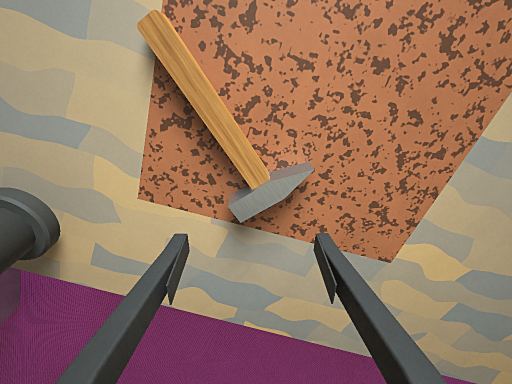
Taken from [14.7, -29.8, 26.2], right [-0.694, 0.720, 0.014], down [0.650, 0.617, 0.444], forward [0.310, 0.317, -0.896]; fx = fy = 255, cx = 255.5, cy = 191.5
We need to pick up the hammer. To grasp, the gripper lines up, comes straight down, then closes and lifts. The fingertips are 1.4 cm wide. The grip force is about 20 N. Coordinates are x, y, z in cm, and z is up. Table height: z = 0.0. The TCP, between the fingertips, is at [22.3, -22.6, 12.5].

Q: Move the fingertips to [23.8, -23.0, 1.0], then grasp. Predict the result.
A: A finger hits the hammer on the way in.

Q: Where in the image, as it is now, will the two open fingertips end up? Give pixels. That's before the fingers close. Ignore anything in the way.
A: [200, 181] and [277, 181]

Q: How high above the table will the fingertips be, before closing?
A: 1.0 cm

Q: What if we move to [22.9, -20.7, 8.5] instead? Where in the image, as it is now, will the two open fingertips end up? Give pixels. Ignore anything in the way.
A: [212, 228] and [312, 228]

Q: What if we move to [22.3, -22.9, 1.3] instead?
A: [209, 173] and [288, 173]

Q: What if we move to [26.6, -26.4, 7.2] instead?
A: [135, 208] and [233, 208]
